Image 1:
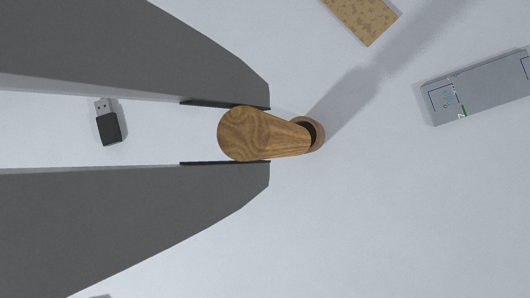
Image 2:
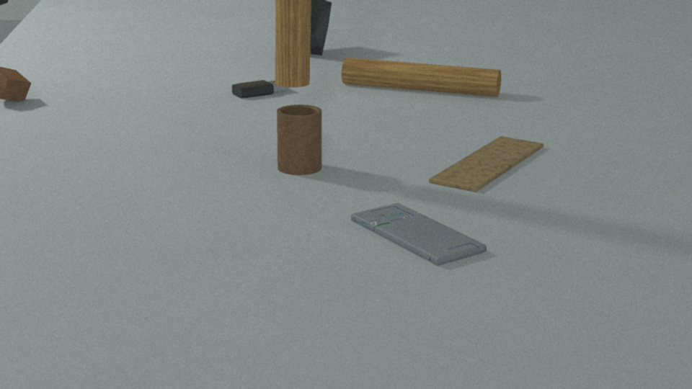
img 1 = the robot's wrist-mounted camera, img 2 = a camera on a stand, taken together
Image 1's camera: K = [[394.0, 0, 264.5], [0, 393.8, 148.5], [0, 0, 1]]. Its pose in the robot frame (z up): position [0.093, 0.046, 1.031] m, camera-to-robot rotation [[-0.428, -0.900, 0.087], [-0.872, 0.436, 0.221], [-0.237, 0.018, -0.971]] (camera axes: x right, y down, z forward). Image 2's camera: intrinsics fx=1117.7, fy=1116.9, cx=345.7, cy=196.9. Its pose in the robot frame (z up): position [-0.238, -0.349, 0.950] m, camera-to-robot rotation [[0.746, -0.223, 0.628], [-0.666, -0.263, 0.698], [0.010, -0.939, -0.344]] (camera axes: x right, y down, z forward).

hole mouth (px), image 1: [301, 135]
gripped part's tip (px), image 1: [295, 140]
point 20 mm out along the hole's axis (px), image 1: [296, 134]
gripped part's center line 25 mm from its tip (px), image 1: [287, 139]
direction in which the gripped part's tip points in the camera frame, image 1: [0.24, 0.00, 0.97]
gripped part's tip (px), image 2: [292, 83]
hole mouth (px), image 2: [299, 110]
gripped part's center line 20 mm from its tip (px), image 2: [292, 44]
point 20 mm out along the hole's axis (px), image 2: [299, 72]
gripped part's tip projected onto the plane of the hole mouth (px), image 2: [292, 110]
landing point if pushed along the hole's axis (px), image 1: [299, 140]
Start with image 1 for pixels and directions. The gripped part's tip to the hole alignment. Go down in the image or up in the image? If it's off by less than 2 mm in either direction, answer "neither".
up
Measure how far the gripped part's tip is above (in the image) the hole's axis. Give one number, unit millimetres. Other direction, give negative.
-3.3
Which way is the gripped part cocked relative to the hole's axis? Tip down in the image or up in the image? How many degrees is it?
1° down
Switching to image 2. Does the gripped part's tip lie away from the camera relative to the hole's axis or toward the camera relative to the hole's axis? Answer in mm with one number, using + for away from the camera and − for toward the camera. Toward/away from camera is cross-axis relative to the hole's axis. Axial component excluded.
0.5
